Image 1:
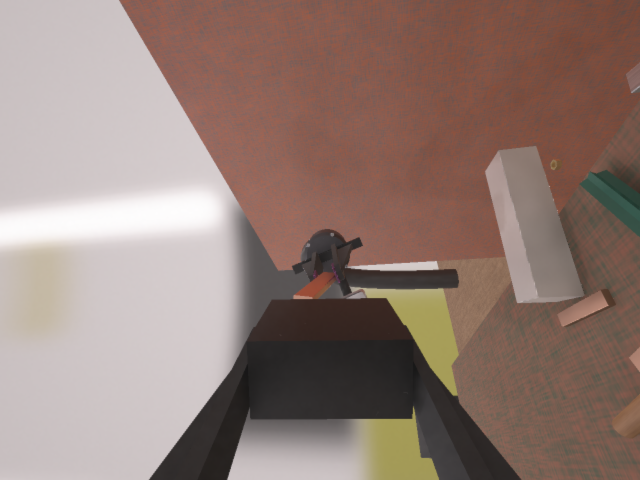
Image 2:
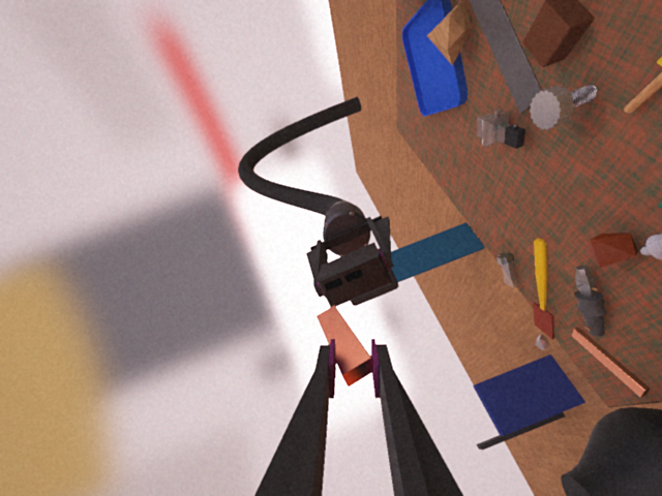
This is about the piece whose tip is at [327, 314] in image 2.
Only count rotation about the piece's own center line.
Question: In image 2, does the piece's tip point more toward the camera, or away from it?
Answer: away
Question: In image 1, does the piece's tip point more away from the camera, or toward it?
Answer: toward
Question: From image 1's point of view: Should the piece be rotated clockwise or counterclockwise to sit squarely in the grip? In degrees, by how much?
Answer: counterclockwise, 25 deg
